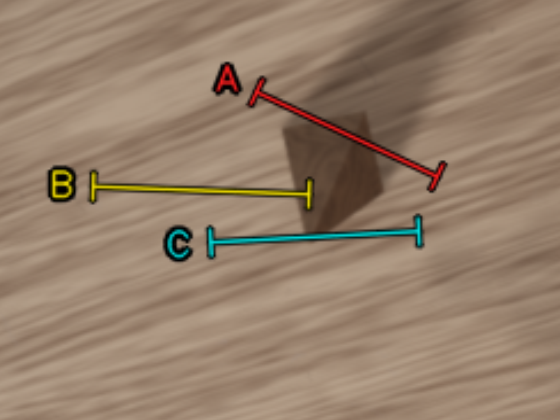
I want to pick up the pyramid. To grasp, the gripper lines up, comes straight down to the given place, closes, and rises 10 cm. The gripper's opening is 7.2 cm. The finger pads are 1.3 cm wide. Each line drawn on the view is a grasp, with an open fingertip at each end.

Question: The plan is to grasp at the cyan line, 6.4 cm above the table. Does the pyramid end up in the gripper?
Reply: Yes
